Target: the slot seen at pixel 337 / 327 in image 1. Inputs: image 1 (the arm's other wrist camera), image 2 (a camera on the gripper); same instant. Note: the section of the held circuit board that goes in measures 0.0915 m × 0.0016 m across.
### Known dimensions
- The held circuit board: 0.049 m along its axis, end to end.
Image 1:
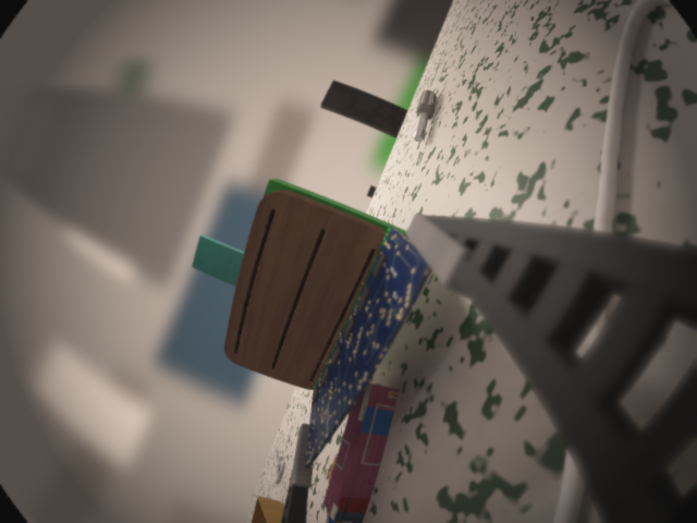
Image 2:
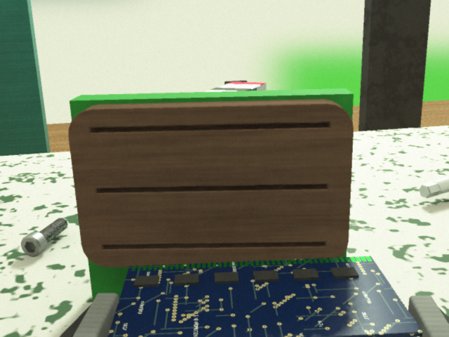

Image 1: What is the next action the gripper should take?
Tilt the held circuit board's back end 3° further from the camera, pivoting on its leading end. Move the held circuit board 5 mm to the left and 14 mm further from the camera. Then push it straight in.
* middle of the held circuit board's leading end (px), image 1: [347, 321]
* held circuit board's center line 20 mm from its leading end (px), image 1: [349, 347]
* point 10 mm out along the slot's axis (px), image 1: [336, 338]
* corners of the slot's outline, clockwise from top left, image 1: [370, 252], [374, 254], [313, 380], [310, 379]
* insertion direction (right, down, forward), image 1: [-0.01, -0.34, 0.94]
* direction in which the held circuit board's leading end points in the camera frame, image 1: [-0.03, -0.28, 0.96]
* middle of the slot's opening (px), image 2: [213, 246]
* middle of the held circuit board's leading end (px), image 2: [250, 262]
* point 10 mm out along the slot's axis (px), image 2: [211, 257]
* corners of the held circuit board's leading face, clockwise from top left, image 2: [135, 265], [364, 255], [364, 259], [135, 269]
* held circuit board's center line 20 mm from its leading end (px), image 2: [255, 290]
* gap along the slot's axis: 16 mm
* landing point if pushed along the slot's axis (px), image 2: [250, 244]
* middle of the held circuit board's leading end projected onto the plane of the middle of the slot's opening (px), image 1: [347, 303]
